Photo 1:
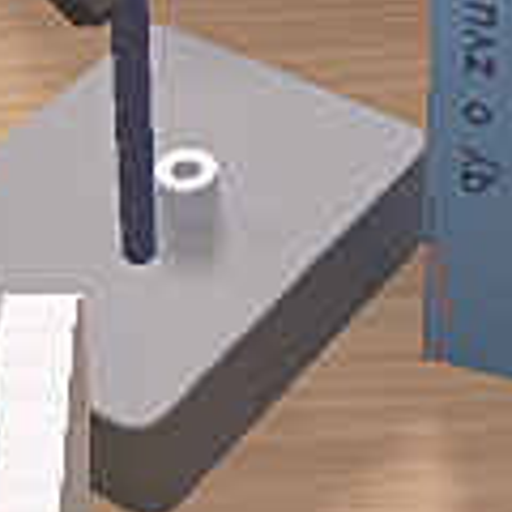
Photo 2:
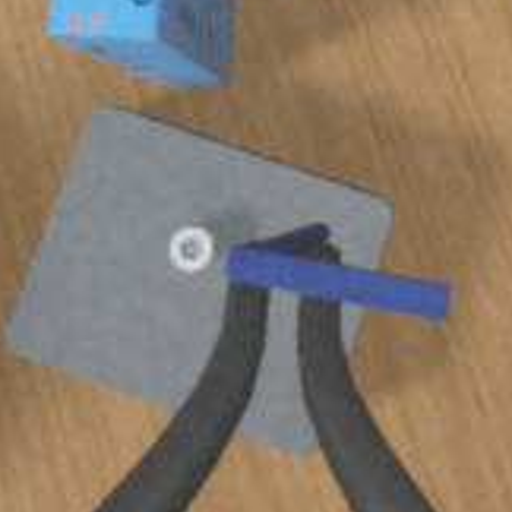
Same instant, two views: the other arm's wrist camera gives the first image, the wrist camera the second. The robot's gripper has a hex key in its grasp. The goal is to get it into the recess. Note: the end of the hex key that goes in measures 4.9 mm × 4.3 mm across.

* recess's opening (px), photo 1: (186, 169)
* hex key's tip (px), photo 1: (139, 255)
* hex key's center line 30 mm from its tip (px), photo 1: (131, 79)
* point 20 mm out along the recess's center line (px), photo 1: (175, 70)
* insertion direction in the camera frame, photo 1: [0.07, 0.65, 0.76]
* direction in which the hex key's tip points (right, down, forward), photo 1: [0.01, 0.71, 0.70]
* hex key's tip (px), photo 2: (320, 233)
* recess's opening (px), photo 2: (191, 248)
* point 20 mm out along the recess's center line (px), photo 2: (174, 258)
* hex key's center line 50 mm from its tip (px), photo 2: (282, 250)
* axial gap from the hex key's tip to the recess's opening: 10.5 mm
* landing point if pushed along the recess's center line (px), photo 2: (322, 229)
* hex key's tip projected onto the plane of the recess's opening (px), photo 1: (146, 306)
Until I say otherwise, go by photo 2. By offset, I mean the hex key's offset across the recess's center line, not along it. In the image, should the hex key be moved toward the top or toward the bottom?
Bottom
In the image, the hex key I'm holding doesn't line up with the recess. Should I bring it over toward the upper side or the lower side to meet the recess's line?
lower
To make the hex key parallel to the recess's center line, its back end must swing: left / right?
right
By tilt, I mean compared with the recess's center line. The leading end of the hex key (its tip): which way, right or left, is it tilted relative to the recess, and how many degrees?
Right, 6°
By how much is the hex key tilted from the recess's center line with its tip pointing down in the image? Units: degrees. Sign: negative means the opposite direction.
+2
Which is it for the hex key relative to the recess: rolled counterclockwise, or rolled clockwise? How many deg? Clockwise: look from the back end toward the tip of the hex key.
Can't tell exactly from this view: probably between 2 degrees counterclockwise and 37 degrees counterclockwise. A closer look or another angle would help.
